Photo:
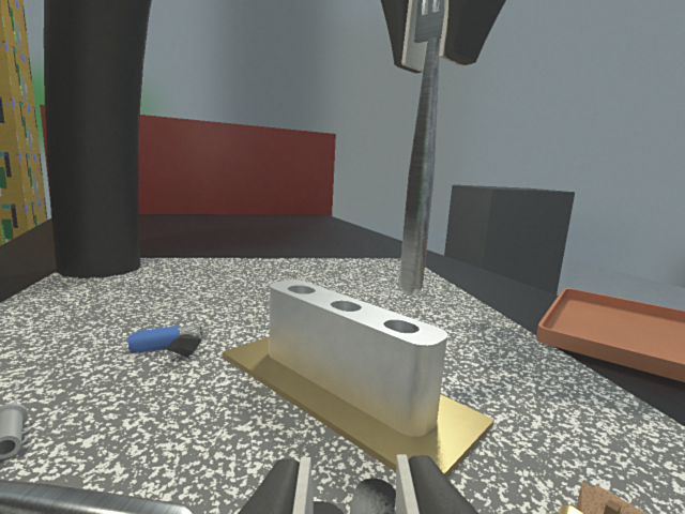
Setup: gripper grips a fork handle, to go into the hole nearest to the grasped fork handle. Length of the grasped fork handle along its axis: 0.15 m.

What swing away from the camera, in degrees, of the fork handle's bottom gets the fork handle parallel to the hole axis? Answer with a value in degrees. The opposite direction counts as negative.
0
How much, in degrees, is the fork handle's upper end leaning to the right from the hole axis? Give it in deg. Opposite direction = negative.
0
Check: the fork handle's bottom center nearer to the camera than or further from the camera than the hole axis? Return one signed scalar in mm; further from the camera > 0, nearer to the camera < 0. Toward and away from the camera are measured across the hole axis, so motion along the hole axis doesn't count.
-1.4
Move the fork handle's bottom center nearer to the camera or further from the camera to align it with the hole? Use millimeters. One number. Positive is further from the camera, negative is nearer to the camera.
1.4
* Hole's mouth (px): x=401, y=326
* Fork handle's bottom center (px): x=409, y=293
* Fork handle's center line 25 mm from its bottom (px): x=414, y=242
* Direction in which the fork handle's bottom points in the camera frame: [-0.06, 0.97, 0.22]
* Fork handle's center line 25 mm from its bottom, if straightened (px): x=414, y=242
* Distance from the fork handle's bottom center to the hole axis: 3.0 mm
